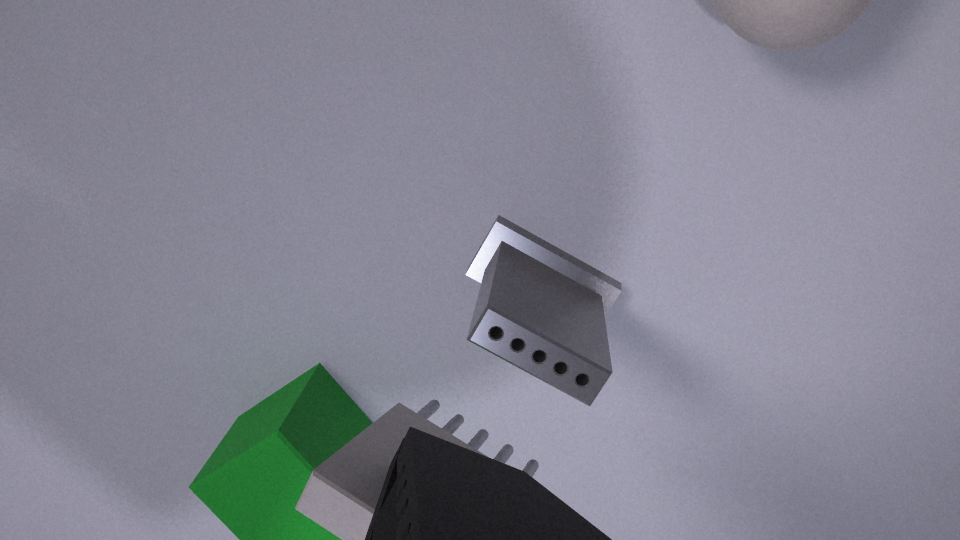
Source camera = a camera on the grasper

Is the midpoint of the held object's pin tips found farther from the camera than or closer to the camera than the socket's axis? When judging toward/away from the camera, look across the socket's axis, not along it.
Farther
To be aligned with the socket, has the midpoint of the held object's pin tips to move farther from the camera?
No
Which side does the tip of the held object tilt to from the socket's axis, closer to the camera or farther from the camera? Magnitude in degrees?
Farther, 7°
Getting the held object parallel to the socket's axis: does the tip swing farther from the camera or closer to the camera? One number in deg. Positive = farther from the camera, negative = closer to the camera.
-7
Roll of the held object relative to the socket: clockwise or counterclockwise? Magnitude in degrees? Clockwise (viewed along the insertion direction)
Counterclockwise, 3°
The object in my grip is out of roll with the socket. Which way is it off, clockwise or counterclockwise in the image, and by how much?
Counterclockwise, by 3°.
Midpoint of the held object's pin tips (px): (483,434)
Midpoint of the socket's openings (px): (539,357)
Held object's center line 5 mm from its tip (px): (471,448)
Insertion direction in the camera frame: [0.09, -0.30, 0.95]
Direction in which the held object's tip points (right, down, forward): [0.29, -0.16, 0.94]
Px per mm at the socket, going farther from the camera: 6.6
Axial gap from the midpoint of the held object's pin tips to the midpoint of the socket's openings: 19.7 mm
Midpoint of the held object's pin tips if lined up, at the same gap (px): (536,421)
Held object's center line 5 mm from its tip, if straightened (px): (479,454)
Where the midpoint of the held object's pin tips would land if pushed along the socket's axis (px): (494,369)
